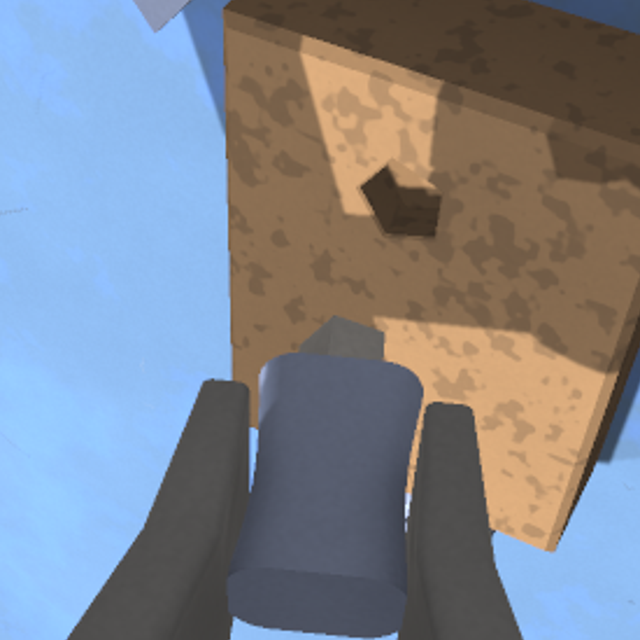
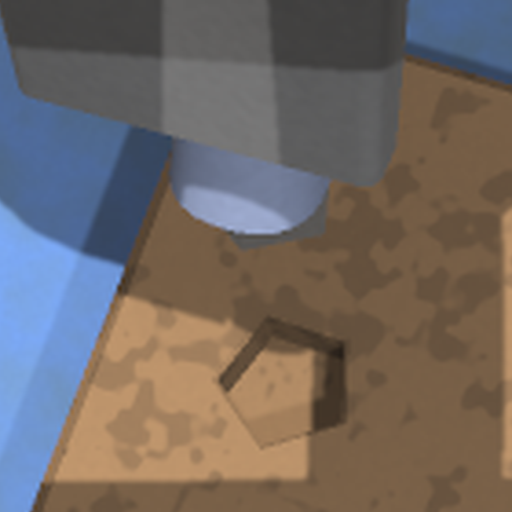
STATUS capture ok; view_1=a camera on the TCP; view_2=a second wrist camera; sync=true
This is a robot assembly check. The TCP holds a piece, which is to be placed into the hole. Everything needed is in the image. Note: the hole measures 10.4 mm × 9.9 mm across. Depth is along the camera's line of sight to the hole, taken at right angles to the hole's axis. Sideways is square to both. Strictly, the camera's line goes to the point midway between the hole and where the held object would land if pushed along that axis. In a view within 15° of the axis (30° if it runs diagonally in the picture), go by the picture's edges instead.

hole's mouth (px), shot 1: (401, 203)
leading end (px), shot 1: (345, 347)
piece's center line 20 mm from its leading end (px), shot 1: (327, 504)
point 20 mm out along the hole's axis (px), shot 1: (322, 311)
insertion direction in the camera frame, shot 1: [0.45, -0.71, 0.54]
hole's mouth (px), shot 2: (286, 379)
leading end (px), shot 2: (265, 200)
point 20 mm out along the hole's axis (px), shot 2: (265, 300)
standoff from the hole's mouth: 2.5 cm
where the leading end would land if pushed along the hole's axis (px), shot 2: (291, 315)
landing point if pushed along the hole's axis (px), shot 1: (443, 208)

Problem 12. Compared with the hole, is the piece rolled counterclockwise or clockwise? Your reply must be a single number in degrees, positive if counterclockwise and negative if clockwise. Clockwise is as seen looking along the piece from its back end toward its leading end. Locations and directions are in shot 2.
0

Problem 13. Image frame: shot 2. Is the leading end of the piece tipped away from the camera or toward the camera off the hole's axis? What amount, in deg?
19° toward

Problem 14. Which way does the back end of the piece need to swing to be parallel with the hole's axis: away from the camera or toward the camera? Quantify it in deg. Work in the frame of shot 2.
19° toward

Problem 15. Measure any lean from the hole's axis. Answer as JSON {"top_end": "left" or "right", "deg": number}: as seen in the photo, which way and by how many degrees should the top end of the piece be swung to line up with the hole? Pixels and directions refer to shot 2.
{"top_end": "left", "deg": 11}

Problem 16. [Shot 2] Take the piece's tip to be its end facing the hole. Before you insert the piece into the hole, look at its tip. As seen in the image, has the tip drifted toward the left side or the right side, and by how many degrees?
The left side, 11 degrees

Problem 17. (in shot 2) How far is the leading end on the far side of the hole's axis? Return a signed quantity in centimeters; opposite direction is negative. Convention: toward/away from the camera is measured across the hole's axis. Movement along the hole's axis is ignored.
0.5
